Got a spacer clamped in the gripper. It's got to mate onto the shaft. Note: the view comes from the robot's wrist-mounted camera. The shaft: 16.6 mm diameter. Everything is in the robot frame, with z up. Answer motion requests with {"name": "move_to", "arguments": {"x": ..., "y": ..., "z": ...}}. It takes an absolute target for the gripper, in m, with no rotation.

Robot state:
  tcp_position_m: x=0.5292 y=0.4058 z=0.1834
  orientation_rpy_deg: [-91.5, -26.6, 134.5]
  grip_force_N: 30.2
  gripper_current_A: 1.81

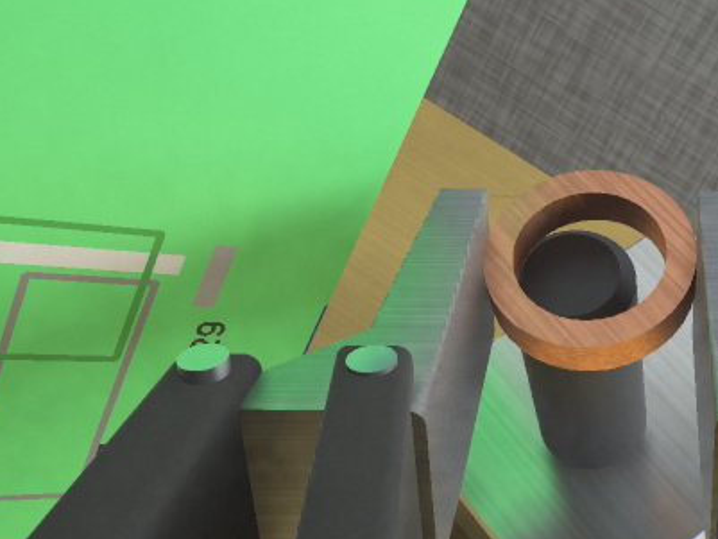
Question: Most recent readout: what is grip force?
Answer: 30.2 N
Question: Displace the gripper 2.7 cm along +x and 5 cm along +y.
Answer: {"name": "move_to", "arguments": {"x": 0.5562, "y": 0.4558, "z": 0.1834}}
